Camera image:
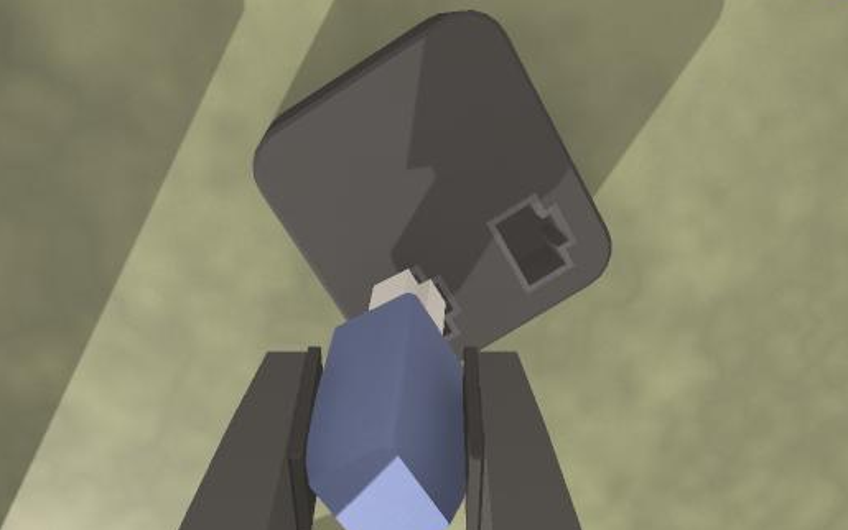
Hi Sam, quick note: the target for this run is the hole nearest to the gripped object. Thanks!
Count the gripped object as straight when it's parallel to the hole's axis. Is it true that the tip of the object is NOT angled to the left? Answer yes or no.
yes
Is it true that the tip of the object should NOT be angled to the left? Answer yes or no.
no
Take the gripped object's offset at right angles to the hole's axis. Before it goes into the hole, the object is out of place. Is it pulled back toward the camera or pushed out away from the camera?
Pulled back
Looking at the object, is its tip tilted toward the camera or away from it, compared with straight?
toward
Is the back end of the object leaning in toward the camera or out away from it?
away
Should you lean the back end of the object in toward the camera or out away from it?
toward
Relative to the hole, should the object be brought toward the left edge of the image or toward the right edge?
It should be brought toward the right edge.
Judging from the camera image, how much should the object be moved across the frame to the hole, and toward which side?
0.7 mm toward the right
